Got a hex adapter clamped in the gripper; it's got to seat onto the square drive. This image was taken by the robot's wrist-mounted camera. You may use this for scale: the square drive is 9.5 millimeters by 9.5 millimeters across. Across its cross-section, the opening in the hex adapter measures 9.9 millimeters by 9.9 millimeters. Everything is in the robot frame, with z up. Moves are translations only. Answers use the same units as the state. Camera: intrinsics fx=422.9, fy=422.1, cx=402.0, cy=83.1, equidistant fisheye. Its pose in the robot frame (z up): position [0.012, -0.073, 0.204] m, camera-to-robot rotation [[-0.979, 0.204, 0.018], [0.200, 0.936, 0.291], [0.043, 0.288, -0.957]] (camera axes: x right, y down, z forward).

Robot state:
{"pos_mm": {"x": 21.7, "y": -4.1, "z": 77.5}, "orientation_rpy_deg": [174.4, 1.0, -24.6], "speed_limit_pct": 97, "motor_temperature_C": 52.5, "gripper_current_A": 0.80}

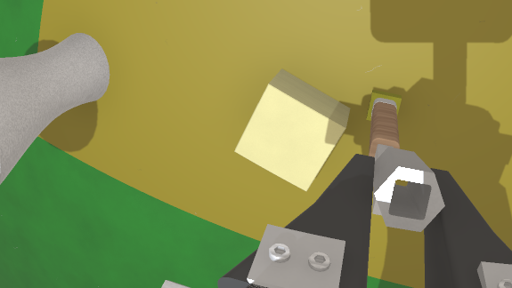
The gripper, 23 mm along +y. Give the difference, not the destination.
{"x": 0.0, "y": 23.0, "z": 0.0}
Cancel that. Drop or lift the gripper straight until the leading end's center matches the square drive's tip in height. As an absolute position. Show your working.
Now at {"x": 21.7, "y": -4.1, "z": 77.5}
Move by {"x": 0.0, "y": 0.0, "z": -27.4}
x: 21.7 + 0.0 = 21.7
y: -4.1 + 0.0 = -4.1
z: 77.5 - 27.4 = 50.1
Answer: {"x": 21.7, "y": -4.1, "z": 50.1}
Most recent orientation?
[174.4, 1.0, -24.6]
